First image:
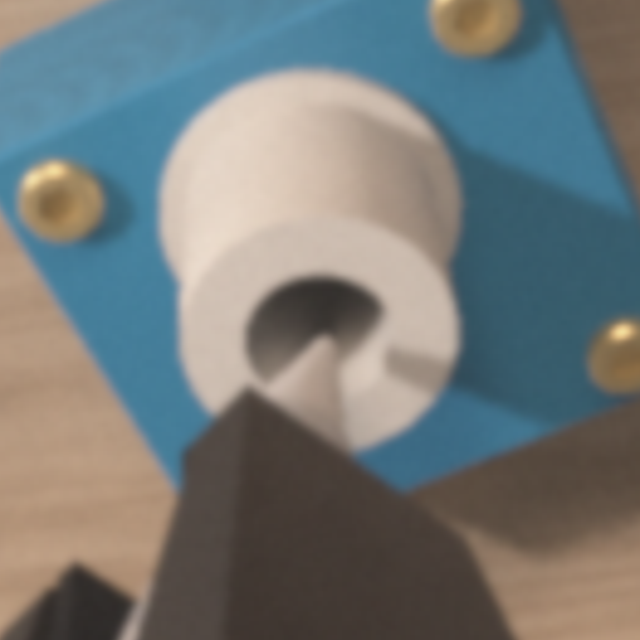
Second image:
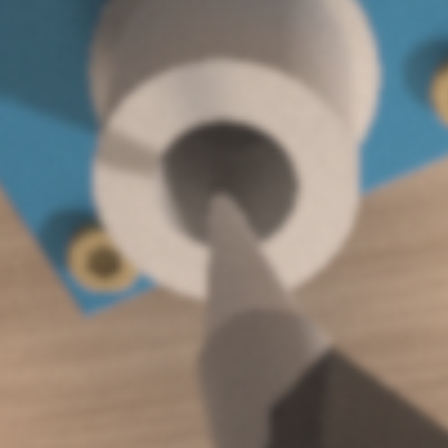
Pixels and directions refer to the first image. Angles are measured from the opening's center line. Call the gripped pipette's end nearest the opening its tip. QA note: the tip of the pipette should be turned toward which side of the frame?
Left
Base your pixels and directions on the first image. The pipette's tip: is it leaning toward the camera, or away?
away
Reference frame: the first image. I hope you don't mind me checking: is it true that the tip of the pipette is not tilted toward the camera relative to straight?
Yes
